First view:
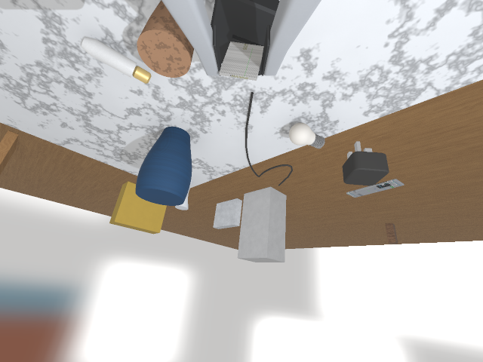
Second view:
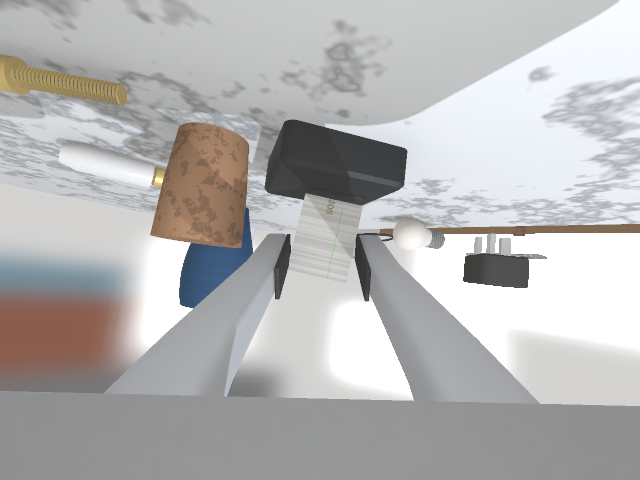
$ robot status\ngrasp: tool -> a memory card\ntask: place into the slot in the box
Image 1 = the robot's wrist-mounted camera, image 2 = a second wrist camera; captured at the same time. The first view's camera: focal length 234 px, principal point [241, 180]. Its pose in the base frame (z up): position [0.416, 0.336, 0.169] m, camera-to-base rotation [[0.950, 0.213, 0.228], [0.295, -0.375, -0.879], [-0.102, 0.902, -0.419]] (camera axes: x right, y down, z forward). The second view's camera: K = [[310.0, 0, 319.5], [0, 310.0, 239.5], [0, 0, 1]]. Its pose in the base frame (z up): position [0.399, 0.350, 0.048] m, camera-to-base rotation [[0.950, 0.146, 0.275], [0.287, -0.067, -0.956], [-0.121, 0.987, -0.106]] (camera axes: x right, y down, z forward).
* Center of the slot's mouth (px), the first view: [249, 42]
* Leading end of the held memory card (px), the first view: [247, 45]
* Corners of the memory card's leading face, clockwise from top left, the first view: [230, 41], [265, 46], [264, 49], [230, 44]
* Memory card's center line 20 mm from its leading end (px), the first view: [241, 64]
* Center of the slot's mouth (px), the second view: [337, 193]
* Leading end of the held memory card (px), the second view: [334, 200]
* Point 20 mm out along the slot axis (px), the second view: [331, 240]
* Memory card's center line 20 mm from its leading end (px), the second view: [323, 247]
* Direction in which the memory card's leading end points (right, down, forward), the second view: [0.23, -0.96, 0.14]
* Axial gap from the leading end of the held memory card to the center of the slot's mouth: 3 mm
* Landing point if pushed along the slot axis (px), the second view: [335, 192]
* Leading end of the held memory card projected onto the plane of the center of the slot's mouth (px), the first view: [248, 42]
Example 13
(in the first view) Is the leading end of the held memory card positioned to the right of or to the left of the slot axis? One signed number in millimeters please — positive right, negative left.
-1
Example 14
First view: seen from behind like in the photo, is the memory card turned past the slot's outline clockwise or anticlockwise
anticlockwise
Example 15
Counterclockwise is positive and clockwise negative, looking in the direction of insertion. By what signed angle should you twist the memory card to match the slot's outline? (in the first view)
-17°
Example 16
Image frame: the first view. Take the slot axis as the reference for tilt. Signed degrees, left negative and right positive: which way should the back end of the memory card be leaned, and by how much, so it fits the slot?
+6°
